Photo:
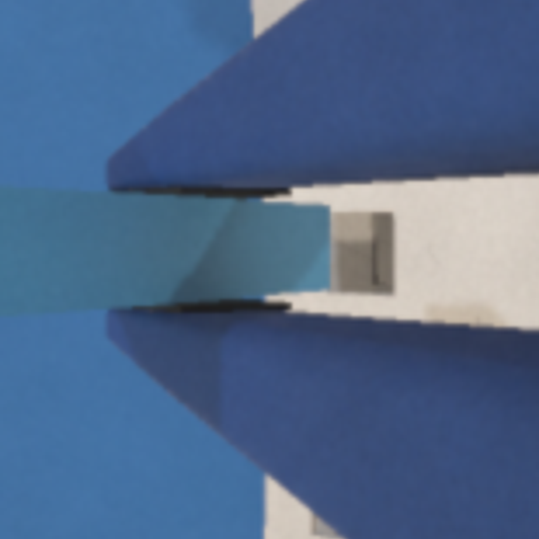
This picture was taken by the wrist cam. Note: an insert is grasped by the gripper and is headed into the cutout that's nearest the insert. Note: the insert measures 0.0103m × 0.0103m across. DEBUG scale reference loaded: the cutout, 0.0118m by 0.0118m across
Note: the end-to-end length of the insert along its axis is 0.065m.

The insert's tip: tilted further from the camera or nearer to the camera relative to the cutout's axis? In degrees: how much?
8° further
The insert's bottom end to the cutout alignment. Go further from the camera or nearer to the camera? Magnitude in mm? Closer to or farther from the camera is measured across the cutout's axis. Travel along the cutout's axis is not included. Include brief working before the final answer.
Tip at [292, 247], cutout at [359, 253]
Gap along the axis ≈ 26.1 mm
Pushed straight in, it lands at [394, 236]
Its miss has a component of 36.7 px nearer to the camera
Scale that way ≈ 5.96 px/mm
Offset = 36.7 / 5.96 = 6.2 mm
Answer: 6.2 mm further
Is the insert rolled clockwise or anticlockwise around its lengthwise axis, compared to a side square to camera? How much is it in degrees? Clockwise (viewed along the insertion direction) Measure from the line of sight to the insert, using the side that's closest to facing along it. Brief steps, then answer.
Across its tip, its midline runs from [292, 289] to [292, 205]
Square to the camera, that would run from [293, 289] to [292, 205]
So it's rolled about 1° clockwise
Answer: 1° clockwise
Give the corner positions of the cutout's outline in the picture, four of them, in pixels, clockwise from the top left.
[324, 212], [393, 211], [394, 295], [325, 293]
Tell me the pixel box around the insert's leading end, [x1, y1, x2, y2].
[256, 204, 330, 290]
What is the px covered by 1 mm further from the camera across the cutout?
5.9
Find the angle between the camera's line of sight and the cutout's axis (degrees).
31
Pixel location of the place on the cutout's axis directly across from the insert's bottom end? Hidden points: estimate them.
[254, 266]
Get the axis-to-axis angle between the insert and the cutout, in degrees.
8
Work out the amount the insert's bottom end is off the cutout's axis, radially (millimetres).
6.4
